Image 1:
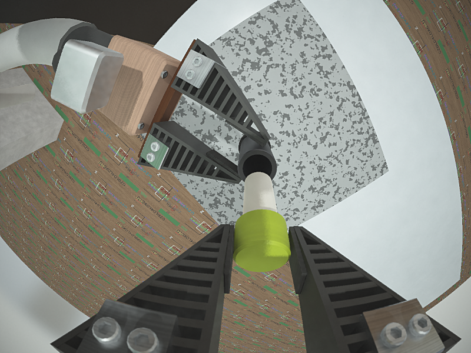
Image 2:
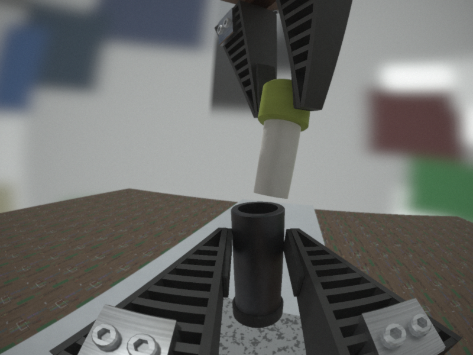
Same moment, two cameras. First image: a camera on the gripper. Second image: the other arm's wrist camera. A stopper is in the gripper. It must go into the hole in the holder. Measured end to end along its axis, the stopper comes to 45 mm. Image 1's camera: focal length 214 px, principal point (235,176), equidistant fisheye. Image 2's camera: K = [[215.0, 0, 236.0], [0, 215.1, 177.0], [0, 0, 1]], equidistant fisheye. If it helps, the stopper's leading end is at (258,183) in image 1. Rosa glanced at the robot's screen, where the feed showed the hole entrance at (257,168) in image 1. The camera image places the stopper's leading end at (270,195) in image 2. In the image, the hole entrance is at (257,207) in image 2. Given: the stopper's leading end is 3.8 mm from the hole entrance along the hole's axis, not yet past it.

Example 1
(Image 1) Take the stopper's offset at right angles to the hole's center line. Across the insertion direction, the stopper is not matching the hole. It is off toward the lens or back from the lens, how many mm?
Back from the lens, 6.6 mm.
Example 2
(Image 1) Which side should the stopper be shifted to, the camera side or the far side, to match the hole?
The camera side, 6.6 mm.
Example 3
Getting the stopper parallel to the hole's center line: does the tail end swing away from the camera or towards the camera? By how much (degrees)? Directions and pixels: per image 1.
towards, 15°
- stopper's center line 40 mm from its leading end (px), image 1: (261,248)
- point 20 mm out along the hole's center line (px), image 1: (259,183)
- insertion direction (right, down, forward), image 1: [0.05, -0.36, 0.93]
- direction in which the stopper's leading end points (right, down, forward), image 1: [0.05, -0.58, 0.81]
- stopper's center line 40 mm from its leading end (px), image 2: (286,100)
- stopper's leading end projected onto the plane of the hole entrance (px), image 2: (270,204)
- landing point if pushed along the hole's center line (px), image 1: (257,180)
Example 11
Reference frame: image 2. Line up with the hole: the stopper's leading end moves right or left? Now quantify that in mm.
left, 5.0 mm
